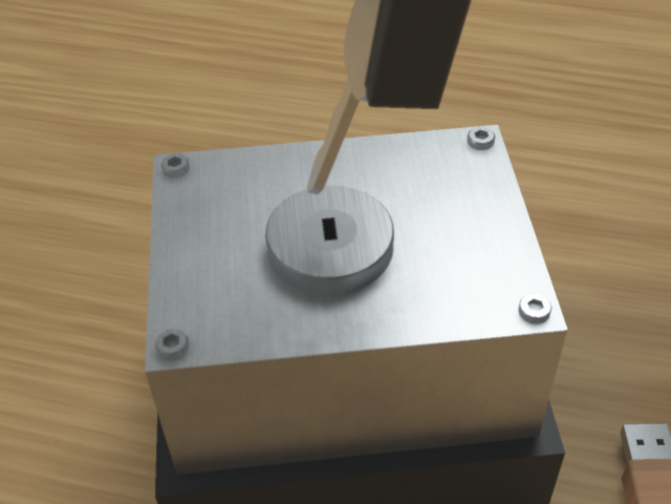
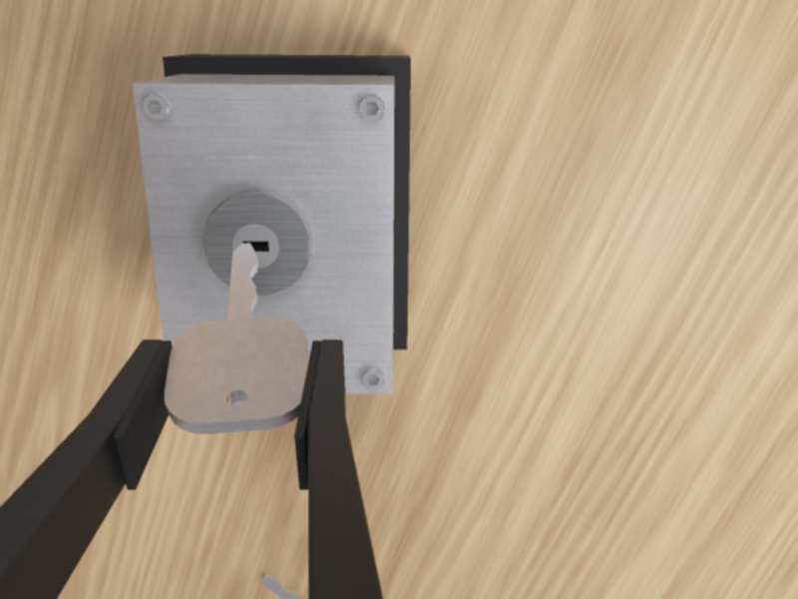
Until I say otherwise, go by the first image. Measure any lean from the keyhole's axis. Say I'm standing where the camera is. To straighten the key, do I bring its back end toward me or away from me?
Toward

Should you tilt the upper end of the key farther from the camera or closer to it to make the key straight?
closer

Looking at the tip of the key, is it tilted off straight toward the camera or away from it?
Toward

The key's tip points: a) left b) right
a

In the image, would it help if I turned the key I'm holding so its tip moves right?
Yes

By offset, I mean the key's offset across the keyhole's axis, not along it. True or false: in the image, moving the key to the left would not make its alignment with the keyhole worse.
False

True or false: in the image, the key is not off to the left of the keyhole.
False

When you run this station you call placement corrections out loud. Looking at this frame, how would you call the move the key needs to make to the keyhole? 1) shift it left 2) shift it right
2
